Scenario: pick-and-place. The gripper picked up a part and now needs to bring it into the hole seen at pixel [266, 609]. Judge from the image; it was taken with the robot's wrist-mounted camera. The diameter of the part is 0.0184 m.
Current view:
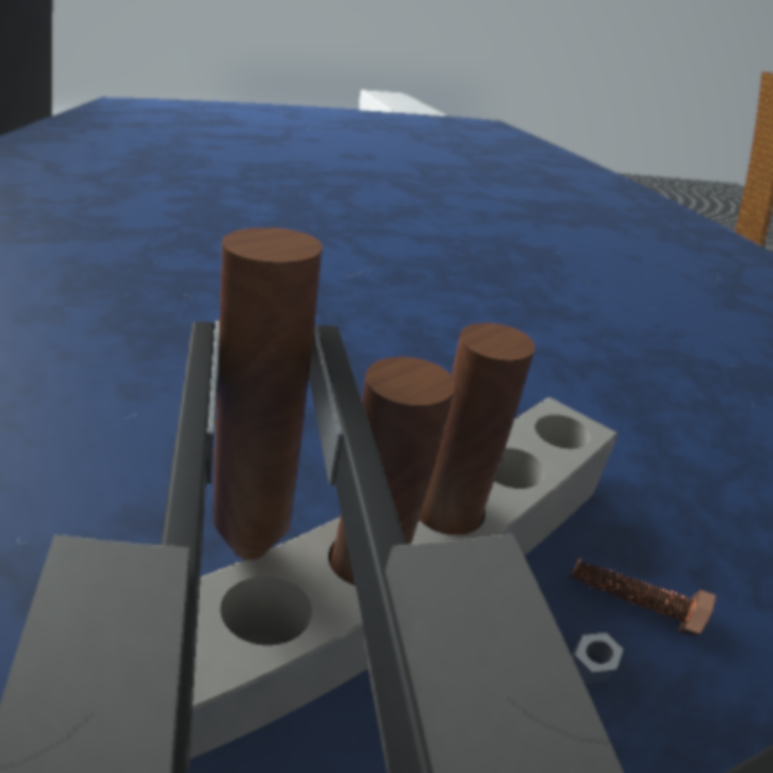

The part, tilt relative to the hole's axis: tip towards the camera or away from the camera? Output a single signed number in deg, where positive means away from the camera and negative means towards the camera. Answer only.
0
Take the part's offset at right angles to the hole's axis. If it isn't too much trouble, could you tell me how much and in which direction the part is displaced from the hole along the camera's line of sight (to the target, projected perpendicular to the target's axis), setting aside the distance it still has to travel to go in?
18.9 mm away from the camera
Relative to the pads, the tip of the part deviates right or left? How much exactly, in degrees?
0°
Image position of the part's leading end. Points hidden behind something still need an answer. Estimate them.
(249, 548)
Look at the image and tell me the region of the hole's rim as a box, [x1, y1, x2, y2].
[220, 576, 312, 645]
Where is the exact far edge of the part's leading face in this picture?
(250, 537)
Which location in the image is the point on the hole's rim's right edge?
(312, 612)
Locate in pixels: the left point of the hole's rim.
(220, 605)
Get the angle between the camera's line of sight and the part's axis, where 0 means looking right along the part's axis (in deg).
41°
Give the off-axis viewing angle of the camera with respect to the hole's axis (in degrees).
36°
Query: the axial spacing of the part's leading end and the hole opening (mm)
0.2 mm
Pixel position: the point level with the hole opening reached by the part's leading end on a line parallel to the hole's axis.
(249, 548)
